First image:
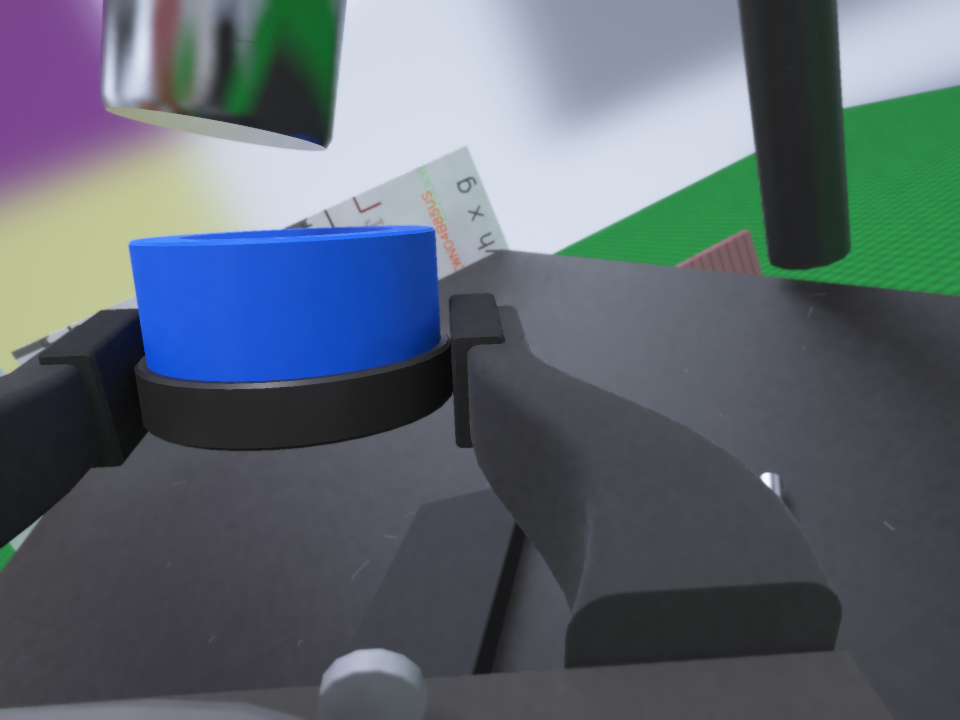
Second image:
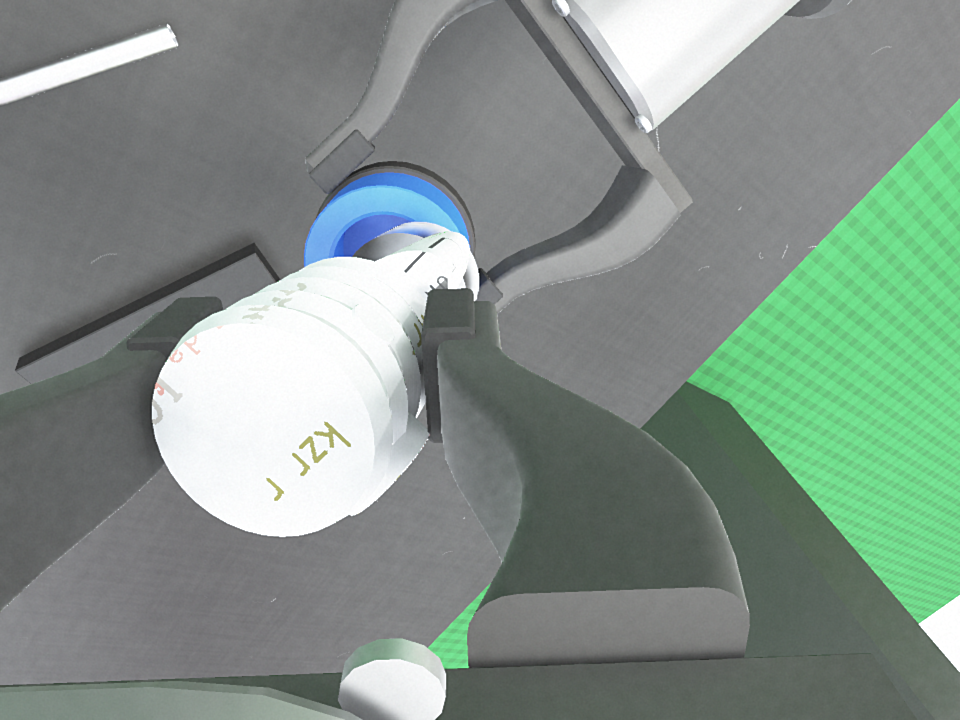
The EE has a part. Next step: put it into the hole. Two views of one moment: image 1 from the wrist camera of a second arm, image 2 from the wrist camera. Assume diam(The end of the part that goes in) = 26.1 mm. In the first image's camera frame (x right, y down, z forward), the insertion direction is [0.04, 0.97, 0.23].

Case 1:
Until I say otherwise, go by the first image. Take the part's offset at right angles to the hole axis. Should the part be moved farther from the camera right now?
Yes

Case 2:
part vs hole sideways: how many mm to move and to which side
7 mm, right

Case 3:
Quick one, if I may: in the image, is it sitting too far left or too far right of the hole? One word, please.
left

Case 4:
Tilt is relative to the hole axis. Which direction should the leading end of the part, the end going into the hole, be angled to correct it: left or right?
right

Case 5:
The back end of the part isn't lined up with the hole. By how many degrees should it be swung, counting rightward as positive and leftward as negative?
-11°

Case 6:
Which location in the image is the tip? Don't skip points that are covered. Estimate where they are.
[222, 131]

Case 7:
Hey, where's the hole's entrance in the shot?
[289, 232]

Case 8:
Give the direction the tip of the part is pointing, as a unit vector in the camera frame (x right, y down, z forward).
[-0.15, 0.97, 0.18]

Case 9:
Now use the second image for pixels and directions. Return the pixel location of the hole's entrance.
[386, 269]

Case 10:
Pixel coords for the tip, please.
[422, 279]

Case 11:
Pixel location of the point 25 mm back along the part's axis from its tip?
[393, 307]

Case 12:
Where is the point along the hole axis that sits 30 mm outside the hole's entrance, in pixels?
[368, 316]

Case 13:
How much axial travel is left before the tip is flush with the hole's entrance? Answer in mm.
13 mm

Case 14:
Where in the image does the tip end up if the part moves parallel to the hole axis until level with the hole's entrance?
[426, 261]

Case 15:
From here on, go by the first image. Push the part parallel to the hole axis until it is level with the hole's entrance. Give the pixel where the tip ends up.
[234, 237]

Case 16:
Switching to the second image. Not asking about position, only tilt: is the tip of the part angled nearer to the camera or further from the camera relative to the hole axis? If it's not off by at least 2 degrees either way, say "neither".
further
